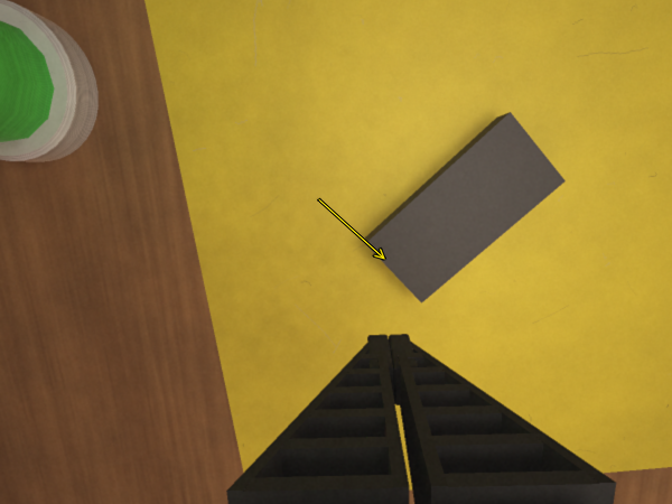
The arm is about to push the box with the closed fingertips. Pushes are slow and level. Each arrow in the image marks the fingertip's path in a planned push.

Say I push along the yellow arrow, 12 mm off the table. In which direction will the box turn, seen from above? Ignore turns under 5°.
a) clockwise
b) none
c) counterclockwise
c
